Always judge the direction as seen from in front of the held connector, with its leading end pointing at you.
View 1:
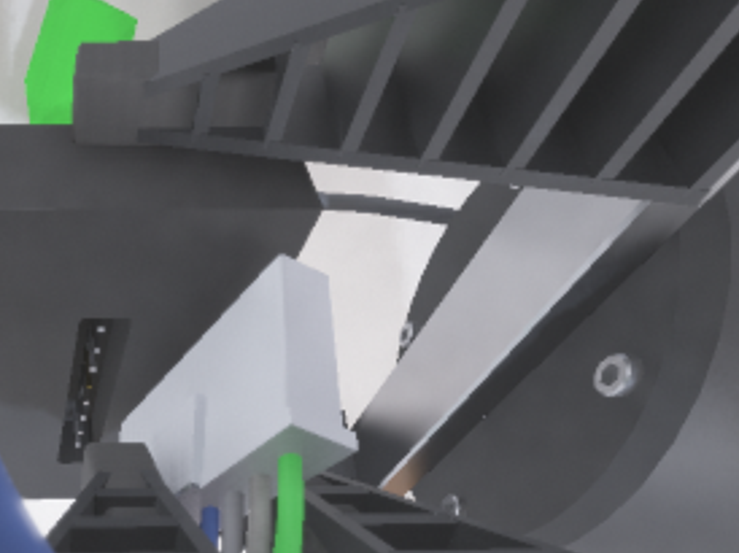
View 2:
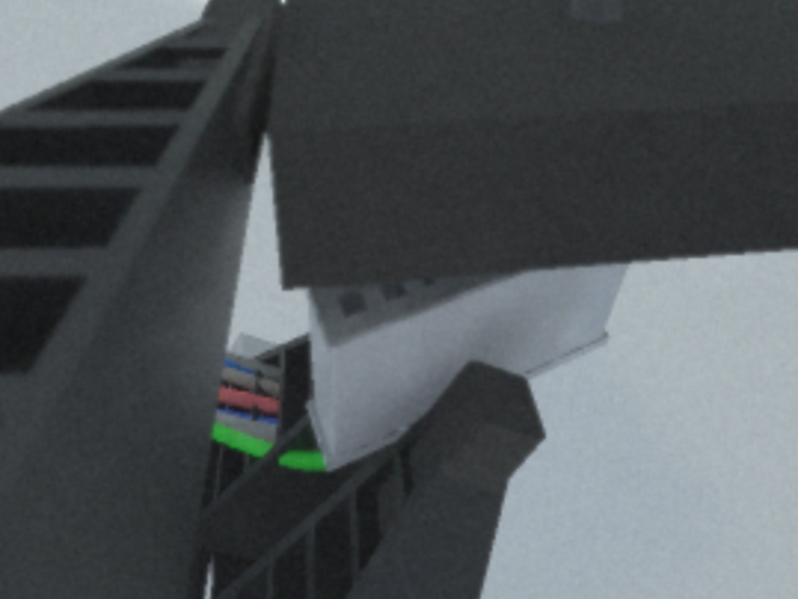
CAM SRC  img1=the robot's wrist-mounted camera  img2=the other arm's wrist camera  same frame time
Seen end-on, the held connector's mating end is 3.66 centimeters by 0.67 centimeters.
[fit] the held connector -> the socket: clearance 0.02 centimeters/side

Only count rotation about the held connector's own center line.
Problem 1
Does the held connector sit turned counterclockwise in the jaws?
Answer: yes
